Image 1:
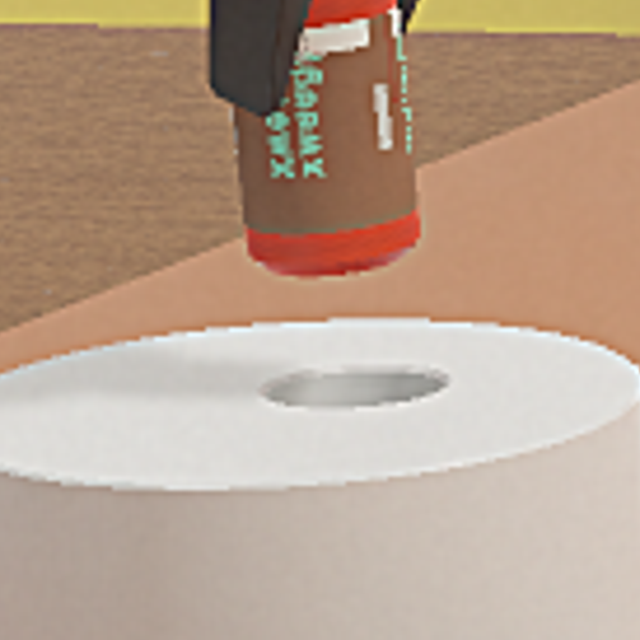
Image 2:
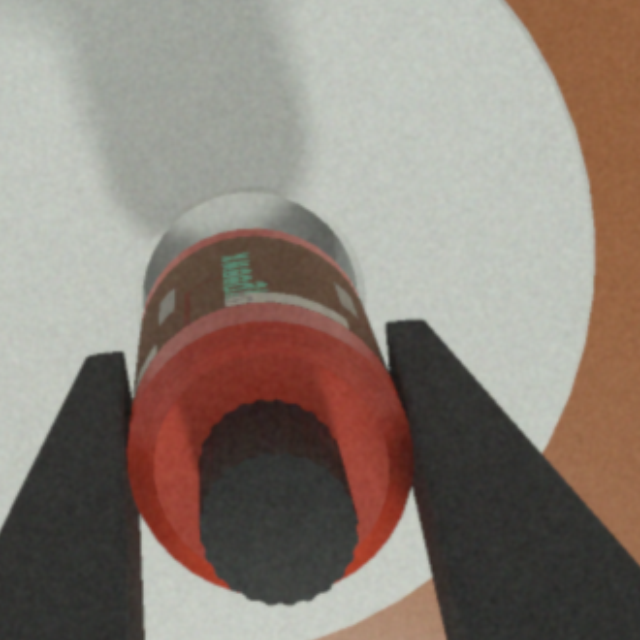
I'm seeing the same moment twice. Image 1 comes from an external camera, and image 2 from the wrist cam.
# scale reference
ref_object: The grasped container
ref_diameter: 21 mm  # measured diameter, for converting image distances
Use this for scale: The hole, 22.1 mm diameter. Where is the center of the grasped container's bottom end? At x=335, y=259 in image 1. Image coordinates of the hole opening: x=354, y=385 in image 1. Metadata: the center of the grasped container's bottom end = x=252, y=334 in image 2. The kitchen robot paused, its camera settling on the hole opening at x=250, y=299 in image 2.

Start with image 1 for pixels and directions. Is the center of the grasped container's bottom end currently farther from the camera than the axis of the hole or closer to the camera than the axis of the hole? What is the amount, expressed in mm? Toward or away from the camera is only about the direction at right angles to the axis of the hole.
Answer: Closer, 0.3 mm

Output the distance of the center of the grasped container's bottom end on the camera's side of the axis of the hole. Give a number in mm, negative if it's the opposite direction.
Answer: 0.3

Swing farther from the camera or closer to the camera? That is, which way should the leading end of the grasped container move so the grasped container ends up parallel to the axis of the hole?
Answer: Closer

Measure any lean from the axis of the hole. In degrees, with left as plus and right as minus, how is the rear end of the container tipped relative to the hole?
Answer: +2°
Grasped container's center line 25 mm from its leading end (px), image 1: x=313, y=55
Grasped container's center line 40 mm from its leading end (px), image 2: x=272, y=479
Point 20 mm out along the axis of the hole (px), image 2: x=268, y=355
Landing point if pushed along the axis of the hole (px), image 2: x=239, y=292
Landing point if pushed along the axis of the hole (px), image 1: x=343, y=386

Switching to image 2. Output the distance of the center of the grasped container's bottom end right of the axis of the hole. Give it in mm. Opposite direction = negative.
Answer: -0.8

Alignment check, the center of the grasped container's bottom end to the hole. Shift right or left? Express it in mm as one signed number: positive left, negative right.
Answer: -0.8
